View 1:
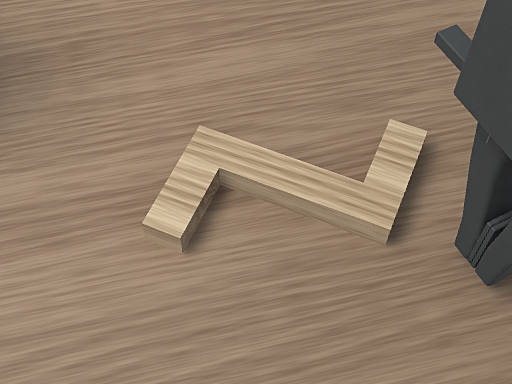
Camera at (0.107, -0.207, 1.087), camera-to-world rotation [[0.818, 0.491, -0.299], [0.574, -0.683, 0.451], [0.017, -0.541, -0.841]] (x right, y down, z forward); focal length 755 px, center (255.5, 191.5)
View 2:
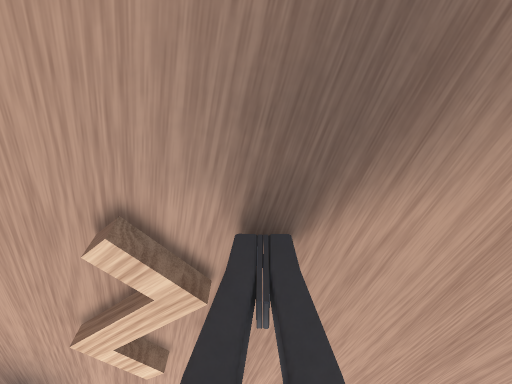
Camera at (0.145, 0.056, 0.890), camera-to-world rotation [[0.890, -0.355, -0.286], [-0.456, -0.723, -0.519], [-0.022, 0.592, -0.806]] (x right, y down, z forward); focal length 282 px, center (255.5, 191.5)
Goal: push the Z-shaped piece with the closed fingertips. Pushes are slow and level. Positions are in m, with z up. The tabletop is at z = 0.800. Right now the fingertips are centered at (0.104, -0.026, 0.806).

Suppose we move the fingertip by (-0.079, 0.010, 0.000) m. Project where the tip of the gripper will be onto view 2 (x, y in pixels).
(110, 283)

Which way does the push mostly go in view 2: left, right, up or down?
left

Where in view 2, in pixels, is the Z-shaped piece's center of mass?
(136, 315)

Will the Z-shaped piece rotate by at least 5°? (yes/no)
yes

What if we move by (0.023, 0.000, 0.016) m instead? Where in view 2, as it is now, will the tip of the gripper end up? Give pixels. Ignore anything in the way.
(318, 261)

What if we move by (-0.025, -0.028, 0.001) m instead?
(243, 298)

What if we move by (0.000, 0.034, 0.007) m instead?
(220, 203)

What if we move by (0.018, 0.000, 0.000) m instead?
(301, 234)

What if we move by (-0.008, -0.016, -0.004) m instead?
(263, 267)
